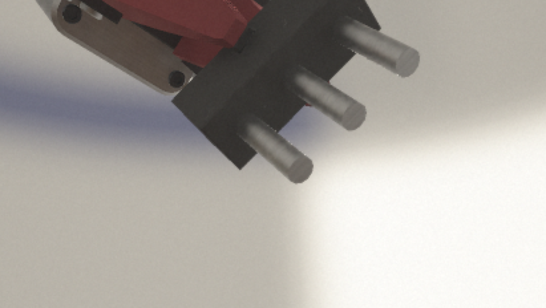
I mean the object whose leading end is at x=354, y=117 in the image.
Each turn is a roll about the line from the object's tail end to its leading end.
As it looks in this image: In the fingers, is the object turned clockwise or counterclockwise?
clockwise
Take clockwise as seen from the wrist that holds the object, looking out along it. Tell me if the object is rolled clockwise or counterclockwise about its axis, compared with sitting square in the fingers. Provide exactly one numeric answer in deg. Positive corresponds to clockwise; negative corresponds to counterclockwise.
-14
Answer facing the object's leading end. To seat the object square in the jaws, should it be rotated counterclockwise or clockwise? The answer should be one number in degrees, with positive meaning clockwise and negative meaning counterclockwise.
-14
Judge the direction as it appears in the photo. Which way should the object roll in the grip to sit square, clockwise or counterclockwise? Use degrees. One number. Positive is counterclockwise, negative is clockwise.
+14
